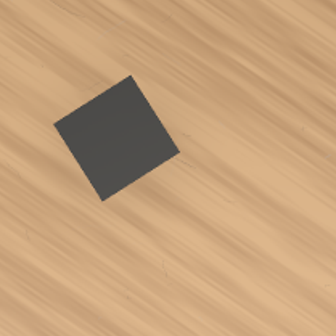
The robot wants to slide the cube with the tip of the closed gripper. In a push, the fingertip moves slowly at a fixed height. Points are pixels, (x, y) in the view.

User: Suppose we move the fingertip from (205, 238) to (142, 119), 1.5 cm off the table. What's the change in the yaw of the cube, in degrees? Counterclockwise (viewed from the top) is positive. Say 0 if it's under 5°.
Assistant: 43
